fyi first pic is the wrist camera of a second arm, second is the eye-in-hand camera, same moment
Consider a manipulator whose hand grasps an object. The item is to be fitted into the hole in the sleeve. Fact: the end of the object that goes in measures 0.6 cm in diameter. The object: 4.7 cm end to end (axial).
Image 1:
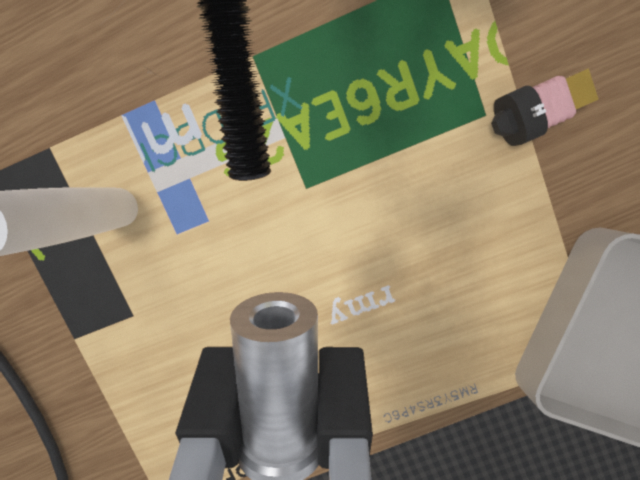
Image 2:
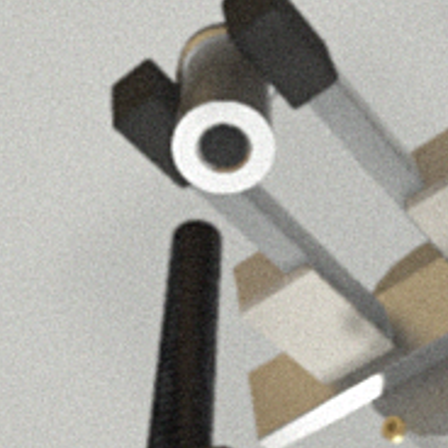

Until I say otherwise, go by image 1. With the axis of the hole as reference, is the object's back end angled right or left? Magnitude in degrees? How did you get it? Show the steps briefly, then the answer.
Leading end at (250, 174)
10 mm back along its center line: (237, 95)
If it were straight, that would be at (244, 95)
The difference has a component of 6.5 px left
At about 8.21 px/mm, that's 6.5 / 8.21 = 0.8 mm
Its back end leans asin(0.8 / 10) = 5° that way, so its leading end points right
=> left, 5°
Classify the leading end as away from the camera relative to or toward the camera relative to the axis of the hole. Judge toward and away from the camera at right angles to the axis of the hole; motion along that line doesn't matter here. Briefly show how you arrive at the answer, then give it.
Image 1: leading end at (250, 174), hole at (274, 314)
Image 2: leading end at (197, 238), hole at (223, 148)
Let g be the gap along the axis, d the offset away from image 1's camera, and s the offset to the right in image 1
s ≈ -2.1 mm
In image 1 it looks 18.8 mm out along the axis: 0.83 g + 0.55 d + 0.01 s = 18.8
In image 2 it looks 10.3 mm out along the axis: 0.44 g - 0.56 d - 0.7 s = 10.3
Solving: g = 21.8 mm, d = 1.3 mm
=> away
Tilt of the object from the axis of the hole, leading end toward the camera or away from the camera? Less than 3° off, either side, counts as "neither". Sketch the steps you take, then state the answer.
If it were straight, the object would be seen about 78° from end-on
It's seen about 74° from end-on
Its back end leans 78 - 74 = 4° toward the camera, so its leading end points away from the camera
=> away
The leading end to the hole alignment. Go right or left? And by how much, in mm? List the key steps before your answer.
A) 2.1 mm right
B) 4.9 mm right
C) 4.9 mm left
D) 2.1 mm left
Leading end at (250, 174), hole at (274, 314)
Gap along the axis ≈ 21.7 mm
Pushed straight in, it lands at (260, 310)
Its miss has a component of 13.7 px left
Scale that way ≈ 6.46 px/mm
Offset = 13.7 / 6.46 = 2.1 mm
=> A
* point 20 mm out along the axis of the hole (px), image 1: (267, 188)
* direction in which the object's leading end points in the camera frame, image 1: [0.07, 0.89, 0.45]
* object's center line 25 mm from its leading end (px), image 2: (183, 404)
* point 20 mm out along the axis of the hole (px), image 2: (219, 225)
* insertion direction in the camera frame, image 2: [0.02, -0.52, 0.85]
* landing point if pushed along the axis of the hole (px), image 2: (205, 153)
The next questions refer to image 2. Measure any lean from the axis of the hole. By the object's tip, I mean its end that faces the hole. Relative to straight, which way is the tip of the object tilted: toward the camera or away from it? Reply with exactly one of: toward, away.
toward
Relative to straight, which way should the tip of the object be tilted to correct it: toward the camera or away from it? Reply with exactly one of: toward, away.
away
